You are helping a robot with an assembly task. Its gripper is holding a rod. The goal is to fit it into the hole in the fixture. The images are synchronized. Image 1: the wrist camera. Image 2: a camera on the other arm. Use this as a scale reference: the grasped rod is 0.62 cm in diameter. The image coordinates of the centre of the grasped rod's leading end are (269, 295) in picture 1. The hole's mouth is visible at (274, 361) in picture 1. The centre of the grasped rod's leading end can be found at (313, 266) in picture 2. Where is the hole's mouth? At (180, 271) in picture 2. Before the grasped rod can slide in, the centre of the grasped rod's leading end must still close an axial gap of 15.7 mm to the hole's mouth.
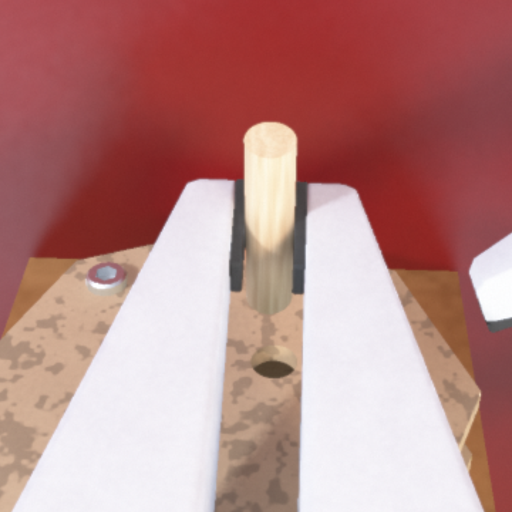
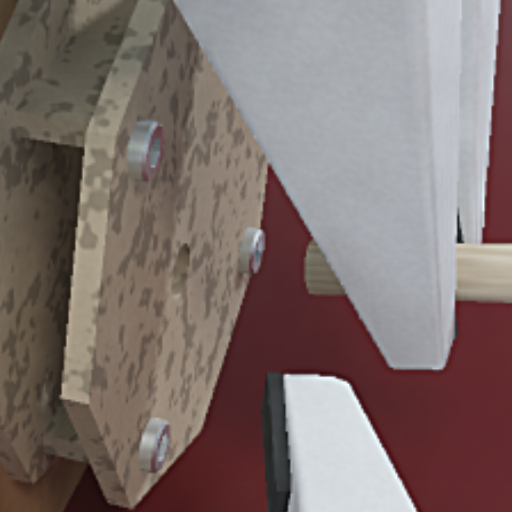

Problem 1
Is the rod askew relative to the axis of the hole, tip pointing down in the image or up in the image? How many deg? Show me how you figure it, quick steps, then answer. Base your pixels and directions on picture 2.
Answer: Tip at (313, 266)
20 mm back along its center line: (491, 273)
If it were straight, that would be at (490, 300)
The difference has a component of 26.8 px up in the image
At about 9.19 px/mm, that's 26.8 / 9.19 = 2.9 mm
Its tail end leans asin(2.9 / 20) = 8° that way, so its tip points down in the image
=> down, 8°
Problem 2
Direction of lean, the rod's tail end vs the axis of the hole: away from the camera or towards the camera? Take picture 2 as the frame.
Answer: towards
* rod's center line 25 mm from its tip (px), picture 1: (270, 165)
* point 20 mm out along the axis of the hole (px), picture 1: (276, 253)
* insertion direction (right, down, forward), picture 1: [-0.02, 0.86, 0.50]
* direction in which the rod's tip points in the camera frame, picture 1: [-0.01, 0.75, 0.66]
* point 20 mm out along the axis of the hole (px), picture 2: (347, 303)
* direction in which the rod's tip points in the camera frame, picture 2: [-0.90, -0.02, 0.43]
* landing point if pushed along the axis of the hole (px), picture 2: (182, 242)
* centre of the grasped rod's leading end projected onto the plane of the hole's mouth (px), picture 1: (268, 380)
